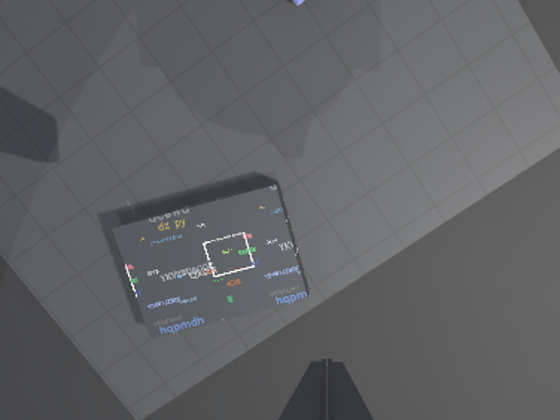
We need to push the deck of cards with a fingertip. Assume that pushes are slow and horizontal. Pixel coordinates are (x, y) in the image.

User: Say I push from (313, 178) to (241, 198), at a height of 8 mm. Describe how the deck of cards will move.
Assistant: It slides, and turns counterclockwise by about 15° (seen from above).
